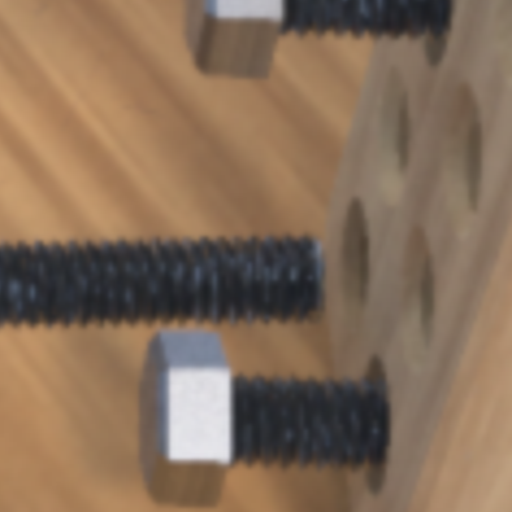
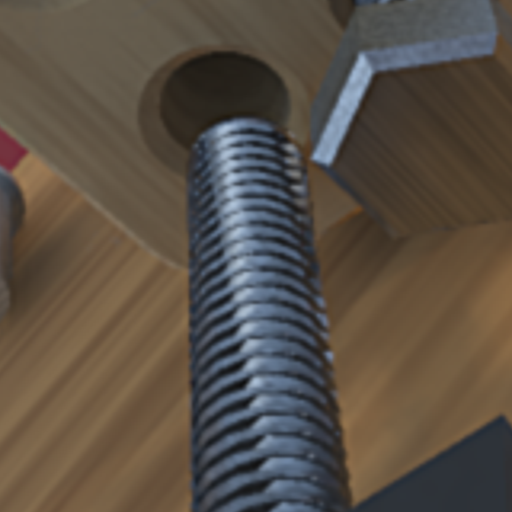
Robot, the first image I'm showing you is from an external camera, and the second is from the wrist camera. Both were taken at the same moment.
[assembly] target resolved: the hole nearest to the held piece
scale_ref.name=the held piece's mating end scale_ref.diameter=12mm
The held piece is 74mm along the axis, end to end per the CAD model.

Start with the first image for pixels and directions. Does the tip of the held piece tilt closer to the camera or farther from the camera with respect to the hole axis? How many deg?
farther, 1°
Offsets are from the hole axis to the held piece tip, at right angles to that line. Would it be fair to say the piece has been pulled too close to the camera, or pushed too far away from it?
pushed
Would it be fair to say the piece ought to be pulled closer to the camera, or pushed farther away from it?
pulled
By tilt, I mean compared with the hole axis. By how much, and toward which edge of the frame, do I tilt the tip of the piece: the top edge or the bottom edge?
3° toward the bottom edge
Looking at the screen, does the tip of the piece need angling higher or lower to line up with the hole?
Lower
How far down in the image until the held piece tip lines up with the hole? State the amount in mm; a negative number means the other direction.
-2.0
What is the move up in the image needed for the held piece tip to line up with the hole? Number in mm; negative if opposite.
2.0
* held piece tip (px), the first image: [316, 278]
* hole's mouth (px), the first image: [354, 264]
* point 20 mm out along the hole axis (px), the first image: [199, 259]
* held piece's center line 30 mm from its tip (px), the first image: [86, 283]
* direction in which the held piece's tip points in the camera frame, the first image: [1.00, -0.02, 0.00]
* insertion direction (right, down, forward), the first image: [1.00, 0.03, -0.03]
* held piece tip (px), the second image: [246, 163]
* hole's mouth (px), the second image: [225, 117]
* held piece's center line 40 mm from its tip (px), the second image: [268, 451]
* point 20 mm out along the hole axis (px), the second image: [219, 240]
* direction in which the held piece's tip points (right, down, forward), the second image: [-0.17, -0.51, 0.85]
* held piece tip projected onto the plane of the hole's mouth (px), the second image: [247, 139]
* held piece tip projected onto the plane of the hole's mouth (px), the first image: [349, 280]
